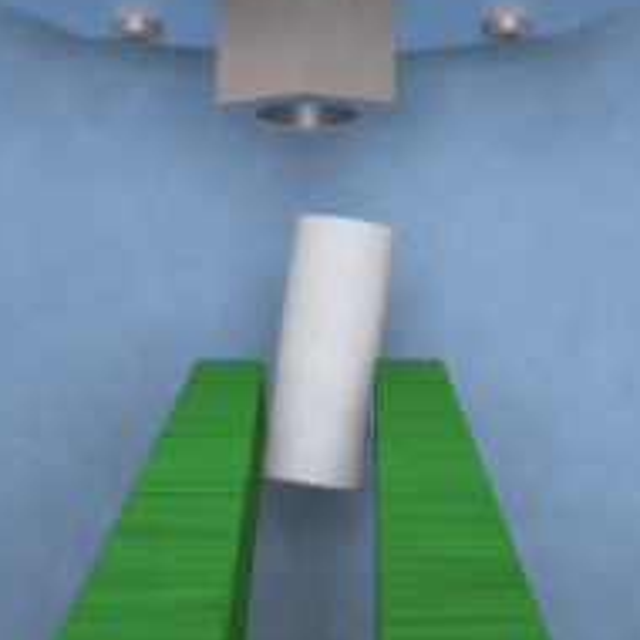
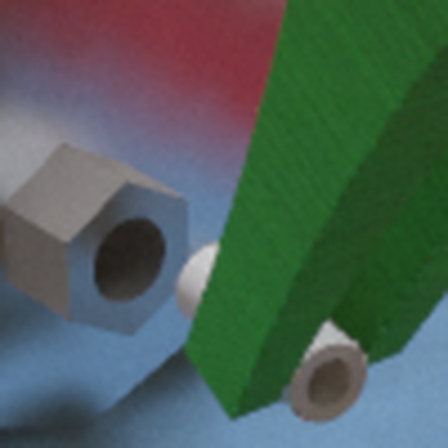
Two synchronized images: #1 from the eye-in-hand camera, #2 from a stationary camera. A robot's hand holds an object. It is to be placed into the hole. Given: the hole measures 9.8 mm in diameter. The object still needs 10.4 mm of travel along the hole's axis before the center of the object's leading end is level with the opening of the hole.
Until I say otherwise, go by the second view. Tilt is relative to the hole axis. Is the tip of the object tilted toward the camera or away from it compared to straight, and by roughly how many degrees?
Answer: Away from the camera, 5°
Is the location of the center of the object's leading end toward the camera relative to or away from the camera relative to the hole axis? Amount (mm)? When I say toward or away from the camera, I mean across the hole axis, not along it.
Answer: 2.7 mm away
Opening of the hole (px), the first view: (307, 114)
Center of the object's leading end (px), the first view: (345, 224)
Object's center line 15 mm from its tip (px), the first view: (323, 382)
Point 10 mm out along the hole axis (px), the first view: (307, 220)
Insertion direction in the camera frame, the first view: [0.00, -1.00, 0.05]
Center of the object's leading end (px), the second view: (214, 284)
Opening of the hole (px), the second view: (129, 260)
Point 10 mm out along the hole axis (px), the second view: (184, 293)
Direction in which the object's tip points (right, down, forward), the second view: [-0.48, -0.54, 0.69]
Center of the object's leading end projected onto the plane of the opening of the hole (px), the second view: (156, 250)
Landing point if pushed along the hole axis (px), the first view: (346, 114)
